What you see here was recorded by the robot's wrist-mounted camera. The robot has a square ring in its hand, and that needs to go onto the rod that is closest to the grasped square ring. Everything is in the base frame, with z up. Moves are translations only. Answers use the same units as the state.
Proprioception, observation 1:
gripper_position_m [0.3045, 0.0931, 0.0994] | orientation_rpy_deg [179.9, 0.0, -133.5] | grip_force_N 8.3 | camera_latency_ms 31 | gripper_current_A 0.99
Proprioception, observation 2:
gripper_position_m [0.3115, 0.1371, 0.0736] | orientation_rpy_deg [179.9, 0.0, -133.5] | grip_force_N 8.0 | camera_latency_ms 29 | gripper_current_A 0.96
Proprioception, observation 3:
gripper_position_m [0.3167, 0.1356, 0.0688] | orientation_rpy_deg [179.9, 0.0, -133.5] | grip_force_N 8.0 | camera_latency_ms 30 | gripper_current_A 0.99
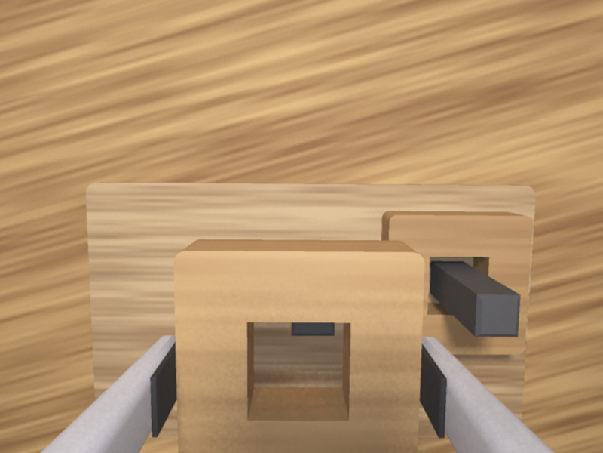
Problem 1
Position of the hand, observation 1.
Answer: [0.3045, 0.0931, 0.0994]
